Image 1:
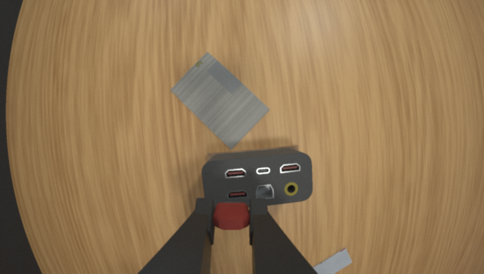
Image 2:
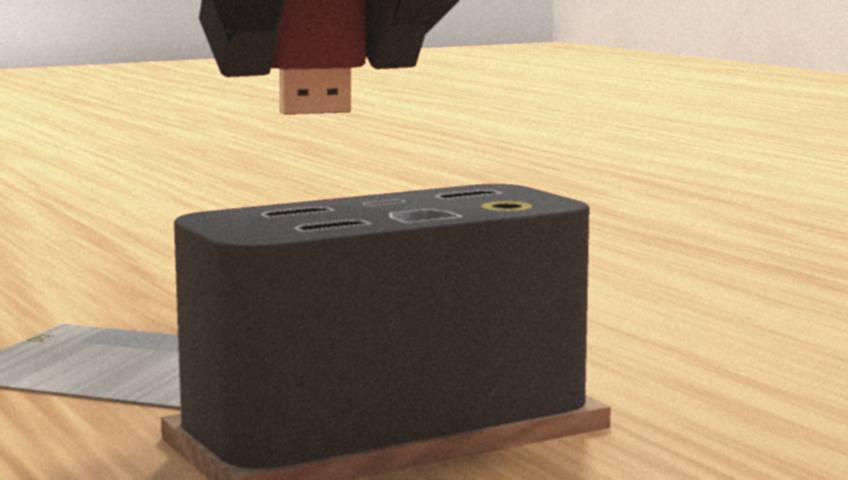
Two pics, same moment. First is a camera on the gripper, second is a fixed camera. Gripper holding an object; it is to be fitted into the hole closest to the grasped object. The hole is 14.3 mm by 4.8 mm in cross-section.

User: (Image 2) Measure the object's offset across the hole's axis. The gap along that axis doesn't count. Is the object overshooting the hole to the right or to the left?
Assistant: left

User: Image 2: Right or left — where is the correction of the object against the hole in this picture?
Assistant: Right

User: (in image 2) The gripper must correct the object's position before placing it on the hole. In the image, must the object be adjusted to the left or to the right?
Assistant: To the right

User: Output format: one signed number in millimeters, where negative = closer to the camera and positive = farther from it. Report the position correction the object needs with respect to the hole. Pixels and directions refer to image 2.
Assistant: 1
